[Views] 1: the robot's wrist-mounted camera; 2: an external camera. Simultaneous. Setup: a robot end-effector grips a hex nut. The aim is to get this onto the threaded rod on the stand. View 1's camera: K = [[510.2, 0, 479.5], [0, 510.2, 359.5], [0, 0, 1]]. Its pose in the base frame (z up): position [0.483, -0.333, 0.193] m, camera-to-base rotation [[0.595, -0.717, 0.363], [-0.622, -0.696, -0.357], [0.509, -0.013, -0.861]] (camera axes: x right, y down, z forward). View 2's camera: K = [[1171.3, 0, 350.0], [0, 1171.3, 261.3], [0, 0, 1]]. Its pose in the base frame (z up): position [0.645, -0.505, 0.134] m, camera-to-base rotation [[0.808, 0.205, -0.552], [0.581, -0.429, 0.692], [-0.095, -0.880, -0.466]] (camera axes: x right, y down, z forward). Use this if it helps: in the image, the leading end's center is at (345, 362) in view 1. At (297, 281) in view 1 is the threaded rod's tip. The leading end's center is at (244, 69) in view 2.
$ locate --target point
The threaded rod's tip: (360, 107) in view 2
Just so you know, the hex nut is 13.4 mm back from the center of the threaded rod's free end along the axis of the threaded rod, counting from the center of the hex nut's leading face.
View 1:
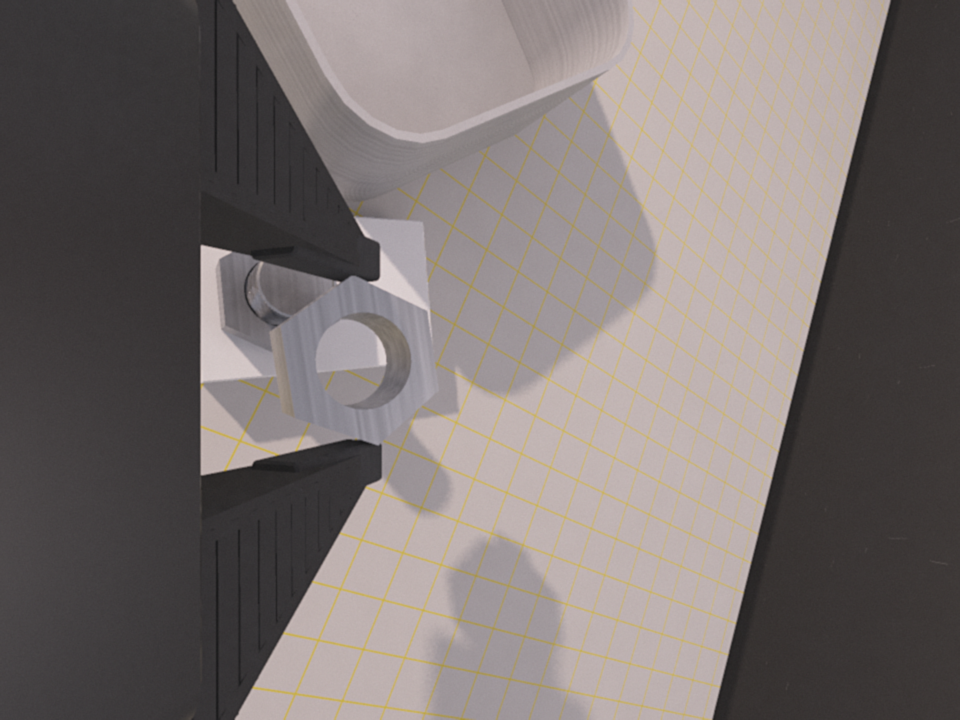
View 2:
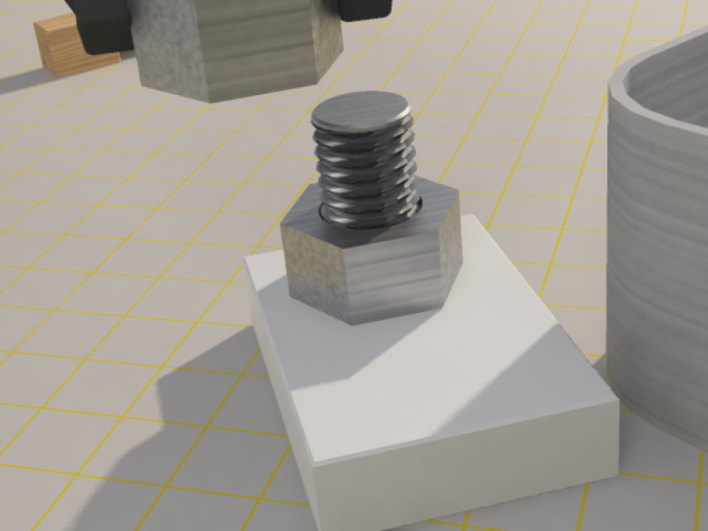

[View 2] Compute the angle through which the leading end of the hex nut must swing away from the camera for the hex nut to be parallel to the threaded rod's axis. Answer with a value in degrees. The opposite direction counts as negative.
+1
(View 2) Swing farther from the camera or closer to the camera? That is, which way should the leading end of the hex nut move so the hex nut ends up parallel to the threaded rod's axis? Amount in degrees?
1° farther
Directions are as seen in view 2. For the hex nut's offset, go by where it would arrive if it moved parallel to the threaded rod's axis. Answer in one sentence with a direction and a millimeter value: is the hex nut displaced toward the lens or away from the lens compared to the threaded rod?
It is displaced 10.1 mm toward the lens.
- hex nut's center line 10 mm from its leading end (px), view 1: (356, 361)
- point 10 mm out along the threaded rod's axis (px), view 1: (305, 274)
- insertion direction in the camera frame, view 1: [-0.51, 0.01, 0.86]
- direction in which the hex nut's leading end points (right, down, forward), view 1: [-0.49, 0.02, 0.87]
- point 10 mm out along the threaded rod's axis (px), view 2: (356, 57)
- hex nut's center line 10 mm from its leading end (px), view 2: (237, 13)
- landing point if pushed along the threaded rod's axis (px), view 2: (254, 139)
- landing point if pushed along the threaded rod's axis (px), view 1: (330, 362)
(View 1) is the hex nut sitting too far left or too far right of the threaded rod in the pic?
too far right
